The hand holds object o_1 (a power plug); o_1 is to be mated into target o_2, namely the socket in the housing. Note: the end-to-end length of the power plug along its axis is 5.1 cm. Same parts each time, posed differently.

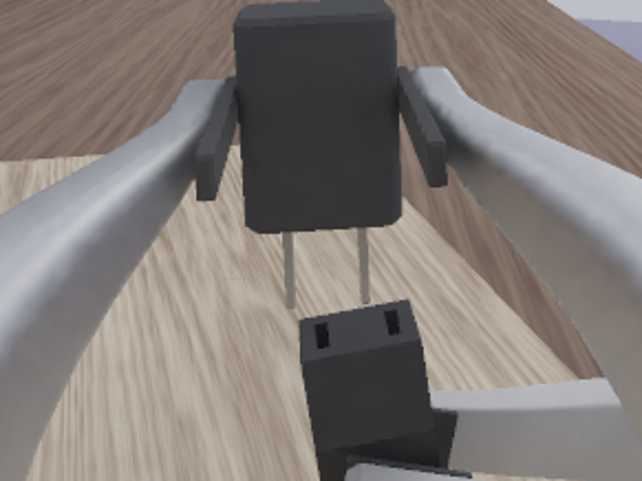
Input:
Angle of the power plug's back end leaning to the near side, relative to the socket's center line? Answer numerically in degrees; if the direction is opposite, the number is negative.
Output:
-1

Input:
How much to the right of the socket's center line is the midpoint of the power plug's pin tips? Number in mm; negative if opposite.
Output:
-4.2

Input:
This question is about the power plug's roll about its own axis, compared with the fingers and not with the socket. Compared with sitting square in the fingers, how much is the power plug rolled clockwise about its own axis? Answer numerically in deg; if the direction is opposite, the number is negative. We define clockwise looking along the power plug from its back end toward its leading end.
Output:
0

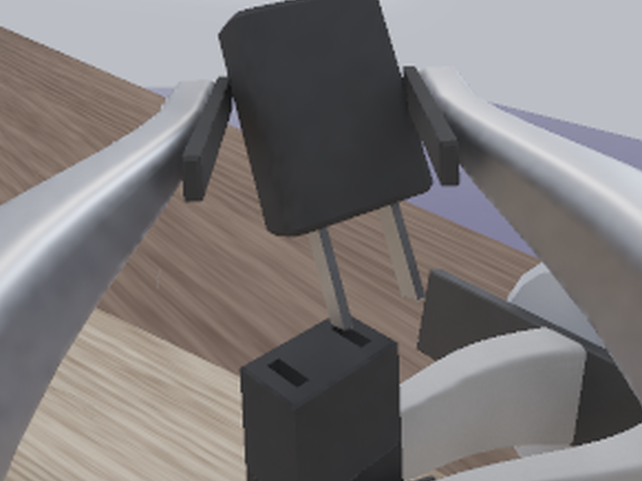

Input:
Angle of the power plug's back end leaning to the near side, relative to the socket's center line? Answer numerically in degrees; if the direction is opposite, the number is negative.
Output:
-19

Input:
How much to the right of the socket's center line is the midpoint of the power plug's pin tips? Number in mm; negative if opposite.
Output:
9.4

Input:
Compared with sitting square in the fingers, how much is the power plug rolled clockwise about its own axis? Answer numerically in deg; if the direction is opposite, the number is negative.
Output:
-18

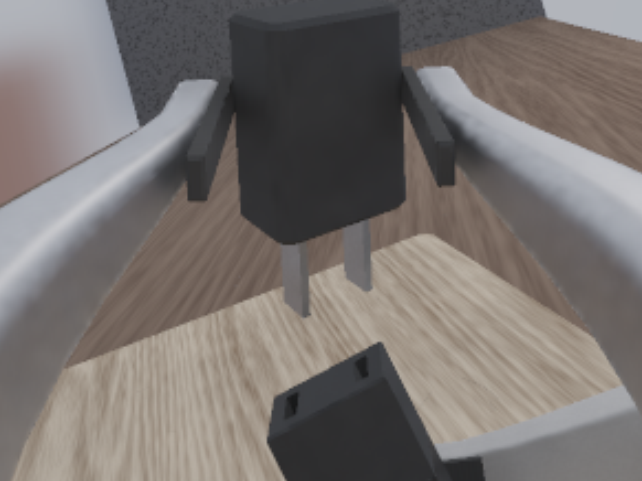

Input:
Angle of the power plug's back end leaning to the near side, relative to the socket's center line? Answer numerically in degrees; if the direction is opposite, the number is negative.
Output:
15

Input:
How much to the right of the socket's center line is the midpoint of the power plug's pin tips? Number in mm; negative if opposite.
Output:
6.9

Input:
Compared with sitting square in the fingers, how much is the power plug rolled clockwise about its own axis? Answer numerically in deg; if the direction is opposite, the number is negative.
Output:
-32

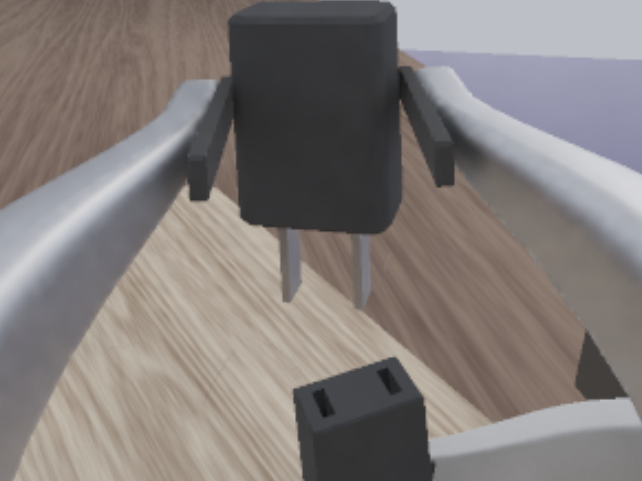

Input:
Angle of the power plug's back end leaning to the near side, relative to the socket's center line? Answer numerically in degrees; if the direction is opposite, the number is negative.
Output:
-1

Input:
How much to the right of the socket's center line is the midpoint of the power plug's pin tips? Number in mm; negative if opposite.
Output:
-3.4

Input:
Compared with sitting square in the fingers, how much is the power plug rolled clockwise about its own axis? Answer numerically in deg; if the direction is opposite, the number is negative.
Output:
17
